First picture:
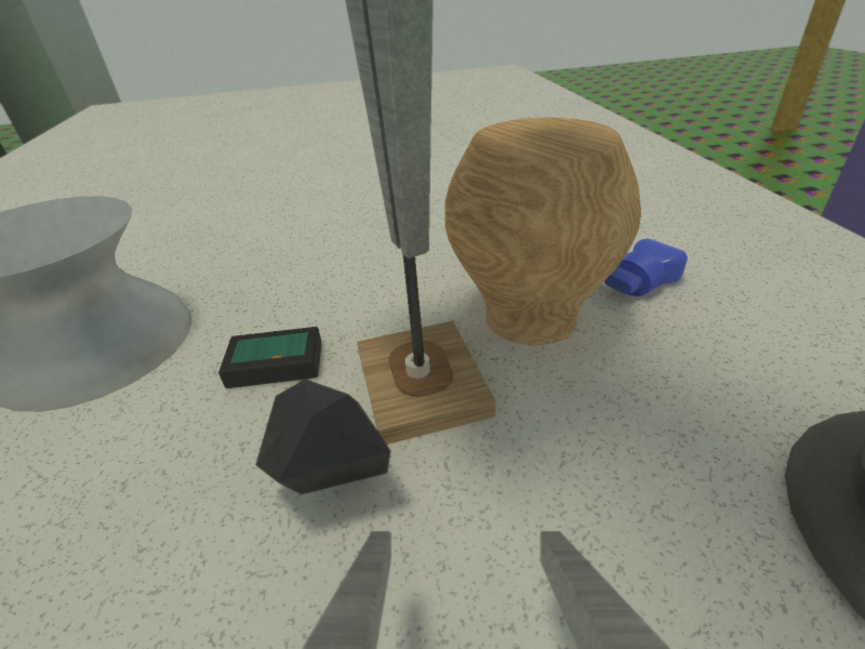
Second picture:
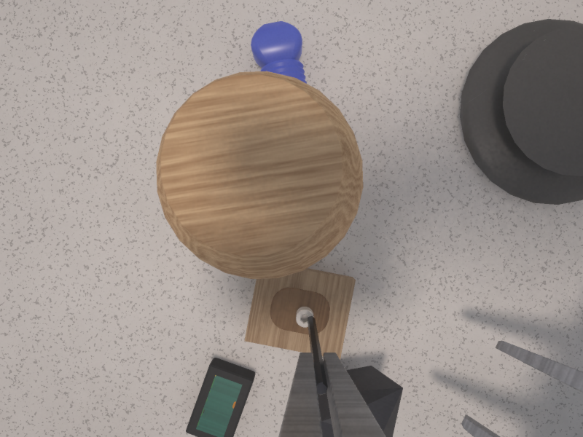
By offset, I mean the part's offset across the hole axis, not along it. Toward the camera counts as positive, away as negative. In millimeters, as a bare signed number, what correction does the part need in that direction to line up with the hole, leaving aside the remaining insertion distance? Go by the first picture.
-3.7

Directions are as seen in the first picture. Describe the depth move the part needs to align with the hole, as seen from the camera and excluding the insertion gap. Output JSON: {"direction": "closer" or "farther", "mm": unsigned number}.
{"direction": "farther", "mm": 3.7}

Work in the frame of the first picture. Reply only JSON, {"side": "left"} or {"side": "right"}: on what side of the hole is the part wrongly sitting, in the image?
{"side": "right"}

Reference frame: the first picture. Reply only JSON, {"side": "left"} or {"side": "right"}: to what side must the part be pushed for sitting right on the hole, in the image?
{"side": "left"}
